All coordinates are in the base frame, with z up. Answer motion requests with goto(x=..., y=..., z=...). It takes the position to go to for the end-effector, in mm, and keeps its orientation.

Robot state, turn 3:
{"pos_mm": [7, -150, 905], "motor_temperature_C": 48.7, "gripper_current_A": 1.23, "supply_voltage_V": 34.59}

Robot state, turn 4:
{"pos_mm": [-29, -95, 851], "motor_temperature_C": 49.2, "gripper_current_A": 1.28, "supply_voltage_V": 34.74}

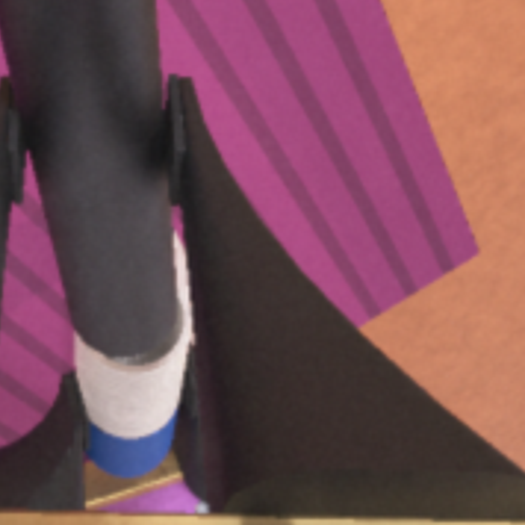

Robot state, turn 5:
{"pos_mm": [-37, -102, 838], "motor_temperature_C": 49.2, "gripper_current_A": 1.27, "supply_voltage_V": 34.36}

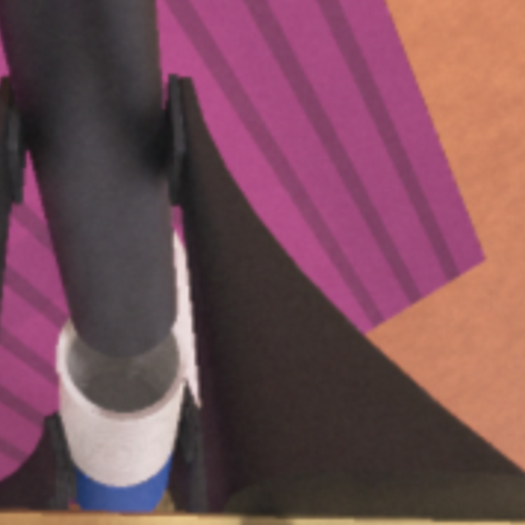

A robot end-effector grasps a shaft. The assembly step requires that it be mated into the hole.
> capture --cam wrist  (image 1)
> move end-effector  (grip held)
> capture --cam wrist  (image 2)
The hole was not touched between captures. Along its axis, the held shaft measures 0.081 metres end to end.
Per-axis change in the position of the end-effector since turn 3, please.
[-44, 48, -67]
